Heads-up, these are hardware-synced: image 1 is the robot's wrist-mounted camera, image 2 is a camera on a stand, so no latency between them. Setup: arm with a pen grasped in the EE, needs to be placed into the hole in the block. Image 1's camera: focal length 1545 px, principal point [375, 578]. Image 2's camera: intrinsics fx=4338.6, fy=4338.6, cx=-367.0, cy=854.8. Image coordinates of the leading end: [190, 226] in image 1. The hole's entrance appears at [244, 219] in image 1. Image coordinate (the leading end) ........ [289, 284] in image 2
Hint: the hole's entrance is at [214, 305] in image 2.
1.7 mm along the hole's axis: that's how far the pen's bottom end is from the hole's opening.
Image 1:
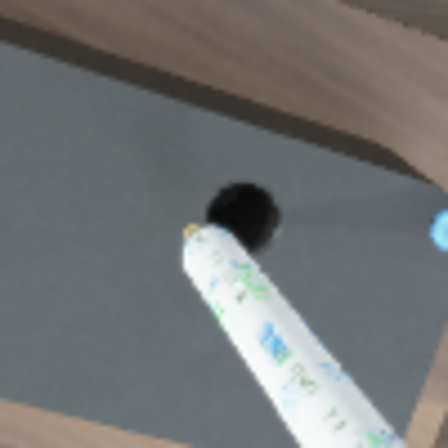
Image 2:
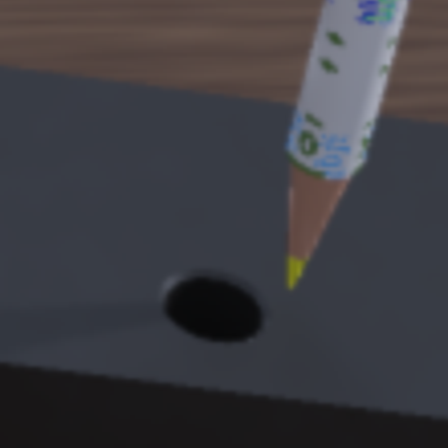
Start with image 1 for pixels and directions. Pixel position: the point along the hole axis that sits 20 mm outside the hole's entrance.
[267, 251]

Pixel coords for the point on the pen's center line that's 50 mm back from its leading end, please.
[258, 318]

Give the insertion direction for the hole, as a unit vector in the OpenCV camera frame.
[-0.24, -0.43, 0.87]

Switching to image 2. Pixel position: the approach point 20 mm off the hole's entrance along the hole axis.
[257, 159]

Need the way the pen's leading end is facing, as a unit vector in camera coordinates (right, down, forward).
[-0.09, 0.66, 0.74]

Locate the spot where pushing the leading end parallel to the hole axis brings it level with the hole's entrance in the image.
[286, 296]

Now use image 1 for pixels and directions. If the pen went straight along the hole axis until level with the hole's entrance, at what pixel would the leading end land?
[188, 223]

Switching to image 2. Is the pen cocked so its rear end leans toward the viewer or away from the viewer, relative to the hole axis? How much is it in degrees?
toward, 1°

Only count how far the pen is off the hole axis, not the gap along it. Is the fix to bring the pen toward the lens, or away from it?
Toward the lens, 4.9 mm.

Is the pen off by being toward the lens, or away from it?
Away from the lens, 4.9 mm.

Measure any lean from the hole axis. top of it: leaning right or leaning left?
left

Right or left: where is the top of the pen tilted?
left

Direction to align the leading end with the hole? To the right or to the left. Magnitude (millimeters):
left, 7.0 mm
